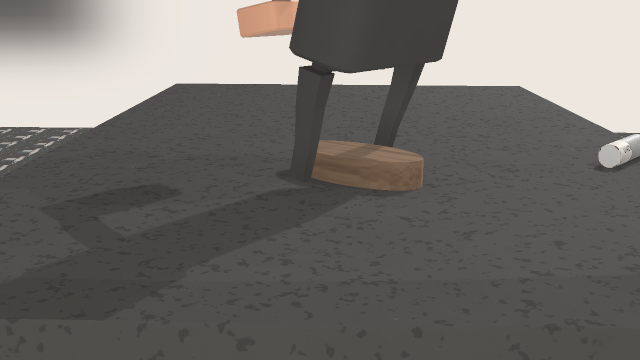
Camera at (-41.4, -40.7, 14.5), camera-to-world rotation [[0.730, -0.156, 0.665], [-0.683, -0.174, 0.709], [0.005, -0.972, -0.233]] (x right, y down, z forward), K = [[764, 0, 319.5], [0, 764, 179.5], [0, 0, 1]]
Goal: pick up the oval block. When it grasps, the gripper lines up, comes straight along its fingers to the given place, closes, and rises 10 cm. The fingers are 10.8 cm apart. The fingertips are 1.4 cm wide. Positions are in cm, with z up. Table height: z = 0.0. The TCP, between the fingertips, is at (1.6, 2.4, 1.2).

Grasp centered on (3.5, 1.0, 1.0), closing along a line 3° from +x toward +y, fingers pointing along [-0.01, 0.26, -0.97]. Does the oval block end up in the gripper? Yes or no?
Yes
